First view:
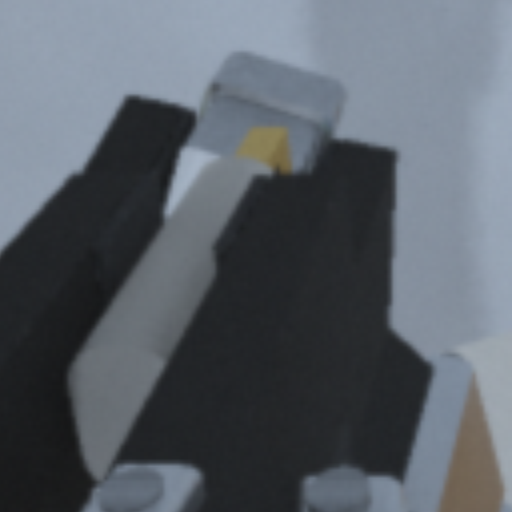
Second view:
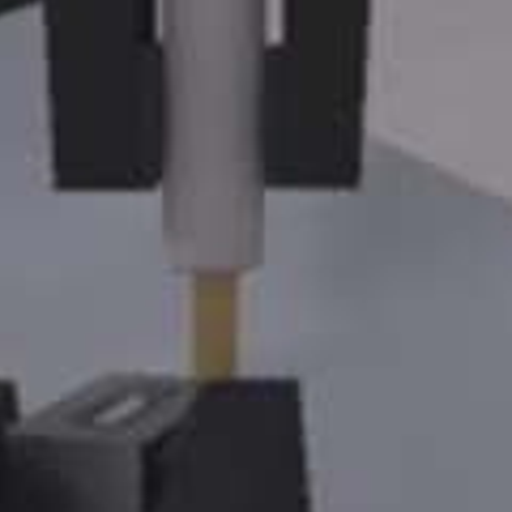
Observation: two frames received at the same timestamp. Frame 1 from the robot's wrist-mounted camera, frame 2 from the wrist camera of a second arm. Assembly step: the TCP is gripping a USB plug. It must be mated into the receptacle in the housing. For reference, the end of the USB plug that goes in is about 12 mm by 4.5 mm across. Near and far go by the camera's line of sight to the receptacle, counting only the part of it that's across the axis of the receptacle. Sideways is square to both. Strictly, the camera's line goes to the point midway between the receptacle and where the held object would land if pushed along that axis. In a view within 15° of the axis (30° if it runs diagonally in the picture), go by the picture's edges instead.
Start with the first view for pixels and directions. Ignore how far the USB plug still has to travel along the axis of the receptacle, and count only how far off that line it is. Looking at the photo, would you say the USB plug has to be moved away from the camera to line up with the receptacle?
Yes
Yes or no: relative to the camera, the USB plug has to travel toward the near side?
No
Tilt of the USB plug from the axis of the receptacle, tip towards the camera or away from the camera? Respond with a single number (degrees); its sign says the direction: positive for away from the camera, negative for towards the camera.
+2
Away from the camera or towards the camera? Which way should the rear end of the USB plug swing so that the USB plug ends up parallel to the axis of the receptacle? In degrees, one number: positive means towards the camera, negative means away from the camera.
-2
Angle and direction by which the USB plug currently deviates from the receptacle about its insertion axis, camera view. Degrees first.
21° counterclockwise
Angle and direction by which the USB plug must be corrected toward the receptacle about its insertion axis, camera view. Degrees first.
21° clockwise
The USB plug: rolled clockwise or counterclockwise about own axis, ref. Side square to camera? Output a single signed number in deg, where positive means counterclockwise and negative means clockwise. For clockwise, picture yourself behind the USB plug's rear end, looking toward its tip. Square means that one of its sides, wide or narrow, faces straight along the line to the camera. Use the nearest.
+31
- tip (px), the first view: (274, 168)
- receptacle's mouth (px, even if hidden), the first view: (220, 230)
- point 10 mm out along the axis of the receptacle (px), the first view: (195, 277)
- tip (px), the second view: (216, 371)
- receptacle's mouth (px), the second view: (126, 404)
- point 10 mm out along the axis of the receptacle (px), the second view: (126, 308)
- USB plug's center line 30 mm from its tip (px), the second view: (216, 96)
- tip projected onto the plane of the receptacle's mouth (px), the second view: (216, 376)
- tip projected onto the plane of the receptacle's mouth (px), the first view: (276, 166)
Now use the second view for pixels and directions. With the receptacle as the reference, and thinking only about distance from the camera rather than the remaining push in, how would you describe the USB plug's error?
Further from the camera than the target
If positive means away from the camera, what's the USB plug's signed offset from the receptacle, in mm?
+9.0 mm
